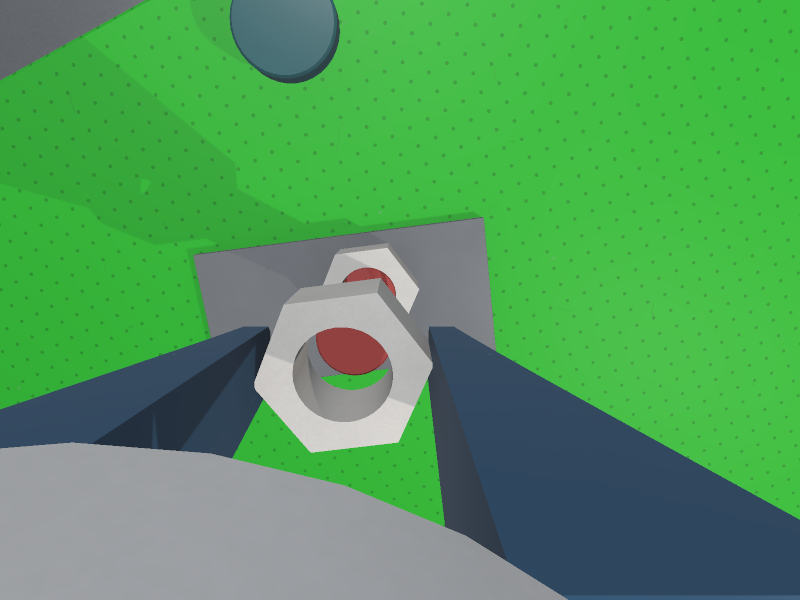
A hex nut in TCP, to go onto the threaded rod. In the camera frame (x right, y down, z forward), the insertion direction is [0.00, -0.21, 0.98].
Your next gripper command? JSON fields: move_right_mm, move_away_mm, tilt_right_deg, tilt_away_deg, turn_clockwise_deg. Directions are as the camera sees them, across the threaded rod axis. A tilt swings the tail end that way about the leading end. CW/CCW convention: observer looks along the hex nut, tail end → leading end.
{"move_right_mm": 0.0, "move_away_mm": 0.0, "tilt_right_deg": 0, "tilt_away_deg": 0, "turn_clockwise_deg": 0}
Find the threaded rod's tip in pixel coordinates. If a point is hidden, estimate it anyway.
(353, 339)
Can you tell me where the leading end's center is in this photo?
(351, 349)
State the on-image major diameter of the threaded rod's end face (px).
72
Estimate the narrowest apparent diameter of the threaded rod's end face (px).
69
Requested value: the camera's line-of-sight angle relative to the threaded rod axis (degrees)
17.6
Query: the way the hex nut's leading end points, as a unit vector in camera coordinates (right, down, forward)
[0.00, -0.22, 0.98]
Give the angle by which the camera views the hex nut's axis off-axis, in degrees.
18.9
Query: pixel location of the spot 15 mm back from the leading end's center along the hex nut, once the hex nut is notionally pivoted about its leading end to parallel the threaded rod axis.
(345, 367)
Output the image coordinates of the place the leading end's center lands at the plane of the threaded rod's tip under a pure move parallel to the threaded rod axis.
(353, 339)
